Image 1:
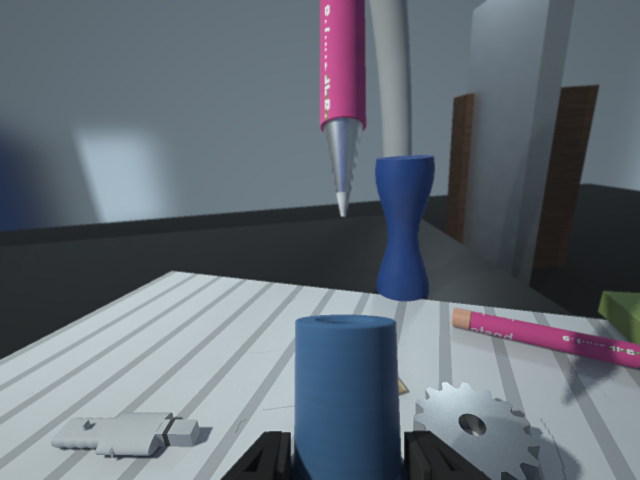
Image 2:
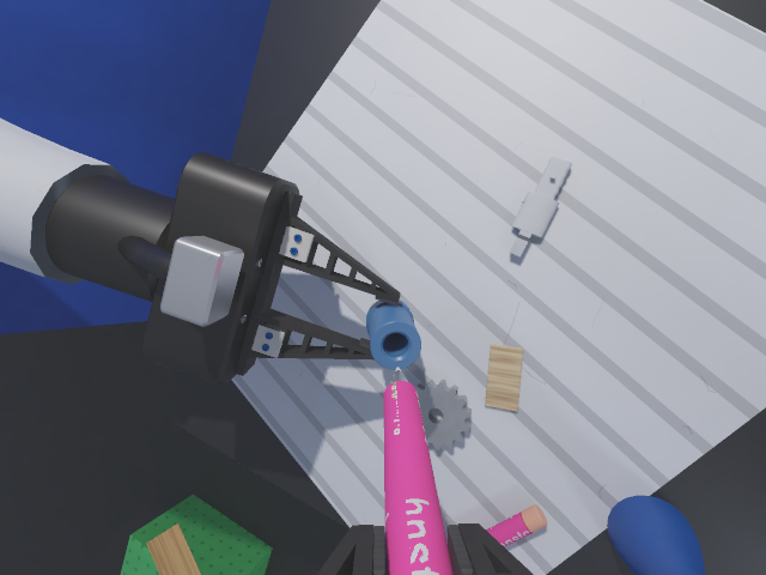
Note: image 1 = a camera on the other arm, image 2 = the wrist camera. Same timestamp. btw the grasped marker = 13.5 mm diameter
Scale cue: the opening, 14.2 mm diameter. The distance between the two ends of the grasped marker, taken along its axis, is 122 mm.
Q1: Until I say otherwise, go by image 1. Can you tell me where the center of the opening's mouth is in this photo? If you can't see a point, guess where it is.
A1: x=344, y=319
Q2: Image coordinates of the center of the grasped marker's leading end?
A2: x=343, y=216
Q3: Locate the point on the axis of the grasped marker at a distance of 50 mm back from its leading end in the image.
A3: x=342, y=50
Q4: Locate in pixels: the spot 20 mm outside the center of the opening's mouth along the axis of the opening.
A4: x=343, y=248
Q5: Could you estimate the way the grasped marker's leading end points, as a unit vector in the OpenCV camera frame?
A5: [0.00, 1.00, -0.08]
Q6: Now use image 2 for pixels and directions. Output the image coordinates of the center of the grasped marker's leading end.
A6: x=397, y=368
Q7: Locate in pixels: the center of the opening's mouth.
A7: x=396, y=346
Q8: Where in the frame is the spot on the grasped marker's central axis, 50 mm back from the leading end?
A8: x=404, y=432
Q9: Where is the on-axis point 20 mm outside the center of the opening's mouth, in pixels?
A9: x=400, y=361
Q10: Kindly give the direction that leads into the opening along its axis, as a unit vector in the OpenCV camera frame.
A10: [-0.06, -0.22, 0.97]
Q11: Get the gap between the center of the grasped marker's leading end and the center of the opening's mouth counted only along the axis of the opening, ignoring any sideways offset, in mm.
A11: 29.2 mm
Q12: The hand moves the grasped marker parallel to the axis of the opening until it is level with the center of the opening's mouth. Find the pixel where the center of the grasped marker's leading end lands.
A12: x=392, y=344
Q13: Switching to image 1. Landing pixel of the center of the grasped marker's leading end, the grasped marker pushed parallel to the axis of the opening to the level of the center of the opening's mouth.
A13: x=345, y=320
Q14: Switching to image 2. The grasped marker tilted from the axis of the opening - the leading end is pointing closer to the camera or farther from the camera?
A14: farther
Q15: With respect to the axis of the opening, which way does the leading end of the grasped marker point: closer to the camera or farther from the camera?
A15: farther
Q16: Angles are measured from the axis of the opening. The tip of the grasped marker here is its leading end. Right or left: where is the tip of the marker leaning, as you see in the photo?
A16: right
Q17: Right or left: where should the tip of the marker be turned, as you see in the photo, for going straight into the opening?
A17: left
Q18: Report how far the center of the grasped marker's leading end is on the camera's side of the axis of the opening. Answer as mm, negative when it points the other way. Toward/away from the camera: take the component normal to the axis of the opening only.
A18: 1.3
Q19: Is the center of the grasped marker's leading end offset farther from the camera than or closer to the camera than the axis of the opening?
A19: closer
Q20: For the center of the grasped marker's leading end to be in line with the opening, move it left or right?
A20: right
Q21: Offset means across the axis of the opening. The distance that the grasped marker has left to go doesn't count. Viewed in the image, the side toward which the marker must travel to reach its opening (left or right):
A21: Right
